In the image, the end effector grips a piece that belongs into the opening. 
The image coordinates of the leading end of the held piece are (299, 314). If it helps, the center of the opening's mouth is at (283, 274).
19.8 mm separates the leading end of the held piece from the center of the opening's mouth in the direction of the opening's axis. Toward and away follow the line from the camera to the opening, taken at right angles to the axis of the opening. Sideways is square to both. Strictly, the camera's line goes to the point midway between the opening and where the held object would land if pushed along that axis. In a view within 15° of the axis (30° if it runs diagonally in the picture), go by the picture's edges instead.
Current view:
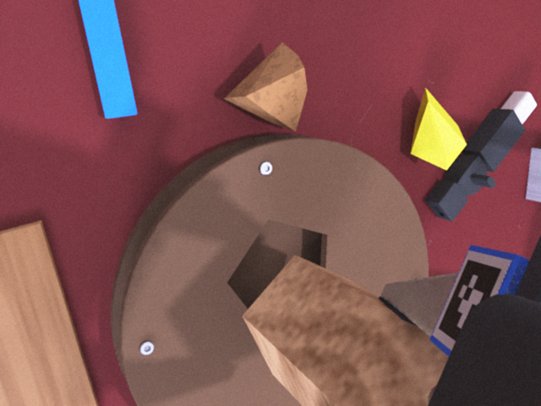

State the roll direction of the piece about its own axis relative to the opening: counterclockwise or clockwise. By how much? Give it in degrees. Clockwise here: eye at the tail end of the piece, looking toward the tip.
9° clockwise
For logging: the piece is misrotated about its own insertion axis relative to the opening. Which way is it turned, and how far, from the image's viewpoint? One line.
clockwise 9 degrees
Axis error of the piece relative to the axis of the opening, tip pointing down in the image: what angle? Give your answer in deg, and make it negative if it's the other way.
0
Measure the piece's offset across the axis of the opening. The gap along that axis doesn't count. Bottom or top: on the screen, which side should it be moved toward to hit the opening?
top
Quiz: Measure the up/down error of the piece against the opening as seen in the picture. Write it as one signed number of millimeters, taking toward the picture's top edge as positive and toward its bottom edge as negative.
-7.9 mm
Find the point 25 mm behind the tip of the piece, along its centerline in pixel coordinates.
(343, 347)
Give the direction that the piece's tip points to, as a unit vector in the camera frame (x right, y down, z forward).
[-0.45, -0.19, 0.87]
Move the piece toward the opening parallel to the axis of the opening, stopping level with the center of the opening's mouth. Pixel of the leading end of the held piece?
(271, 292)
